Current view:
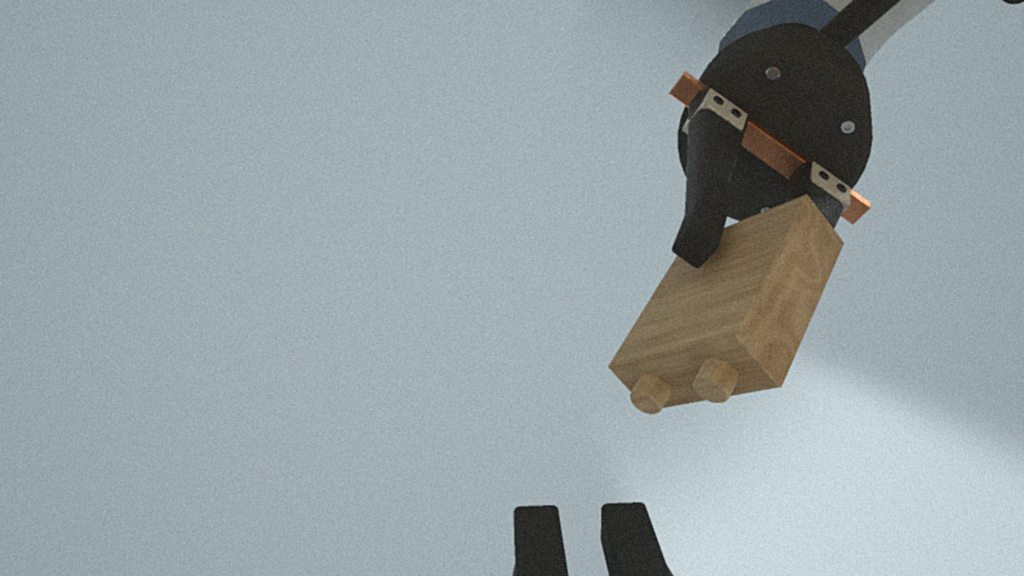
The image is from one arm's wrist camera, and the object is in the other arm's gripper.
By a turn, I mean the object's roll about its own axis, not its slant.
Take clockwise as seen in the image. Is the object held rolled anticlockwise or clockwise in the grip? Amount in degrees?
17 degrees clockwise
